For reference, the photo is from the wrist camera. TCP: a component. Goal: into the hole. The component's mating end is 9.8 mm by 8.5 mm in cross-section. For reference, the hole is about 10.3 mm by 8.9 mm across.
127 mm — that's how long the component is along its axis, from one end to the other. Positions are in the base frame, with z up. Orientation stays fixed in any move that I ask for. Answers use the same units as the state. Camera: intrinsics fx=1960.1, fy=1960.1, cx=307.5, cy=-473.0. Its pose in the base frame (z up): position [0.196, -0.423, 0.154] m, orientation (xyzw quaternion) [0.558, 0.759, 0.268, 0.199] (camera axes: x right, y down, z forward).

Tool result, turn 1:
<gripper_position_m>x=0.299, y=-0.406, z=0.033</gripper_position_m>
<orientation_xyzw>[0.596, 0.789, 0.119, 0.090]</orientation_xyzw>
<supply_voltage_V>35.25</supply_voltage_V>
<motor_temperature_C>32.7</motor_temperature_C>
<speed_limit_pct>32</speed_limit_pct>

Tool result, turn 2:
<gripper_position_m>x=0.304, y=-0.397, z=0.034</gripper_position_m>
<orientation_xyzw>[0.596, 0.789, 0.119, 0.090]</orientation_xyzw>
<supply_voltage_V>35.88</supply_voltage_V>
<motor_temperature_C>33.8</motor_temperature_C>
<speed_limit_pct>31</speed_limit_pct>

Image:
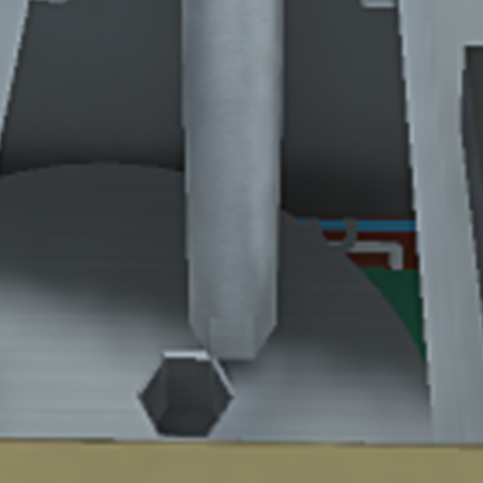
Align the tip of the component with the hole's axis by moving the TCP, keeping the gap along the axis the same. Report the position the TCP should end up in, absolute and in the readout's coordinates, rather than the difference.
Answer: x=0.305, y=-0.402, z=0.041

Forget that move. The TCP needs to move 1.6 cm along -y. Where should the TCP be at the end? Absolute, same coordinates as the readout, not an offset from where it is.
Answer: x=0.304, y=-0.413, z=0.034
